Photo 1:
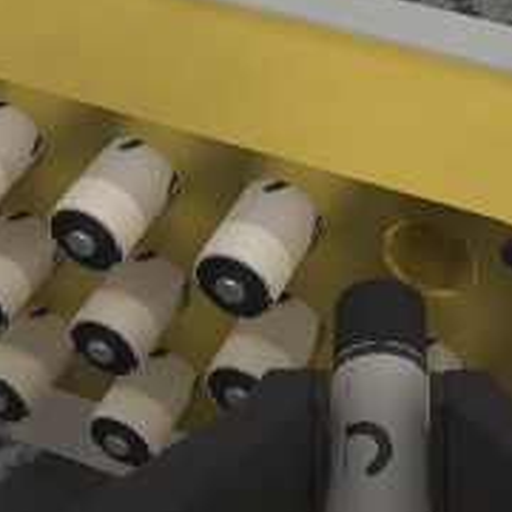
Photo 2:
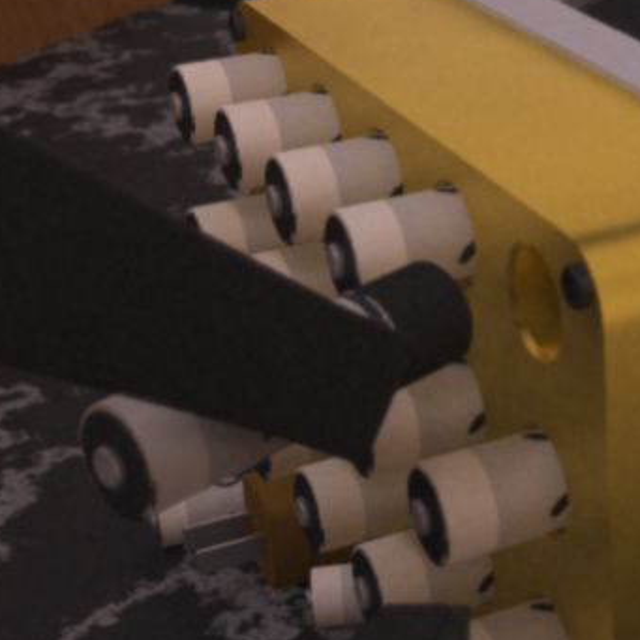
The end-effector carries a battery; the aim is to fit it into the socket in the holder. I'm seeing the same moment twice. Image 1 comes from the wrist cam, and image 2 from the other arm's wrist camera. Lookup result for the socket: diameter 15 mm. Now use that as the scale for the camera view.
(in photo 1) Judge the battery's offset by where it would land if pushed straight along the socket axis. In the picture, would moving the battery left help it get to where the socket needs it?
No
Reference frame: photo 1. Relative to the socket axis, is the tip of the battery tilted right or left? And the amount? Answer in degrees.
20 degrees left
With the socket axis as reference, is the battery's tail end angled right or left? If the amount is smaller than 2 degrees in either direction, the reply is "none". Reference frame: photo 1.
Right
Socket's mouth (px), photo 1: (429, 260)
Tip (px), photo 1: (380, 307)
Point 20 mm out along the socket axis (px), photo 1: (384, 350)
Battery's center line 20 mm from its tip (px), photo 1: (379, 414)
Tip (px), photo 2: (436, 310)
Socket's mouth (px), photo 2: (533, 301)
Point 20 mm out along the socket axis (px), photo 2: (393, 335)
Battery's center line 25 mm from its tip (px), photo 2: (288, 381)
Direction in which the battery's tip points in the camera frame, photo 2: [0.63, -0.27, 0.73]
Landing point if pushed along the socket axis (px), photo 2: (521, 290)
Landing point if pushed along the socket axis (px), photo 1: (408, 253)
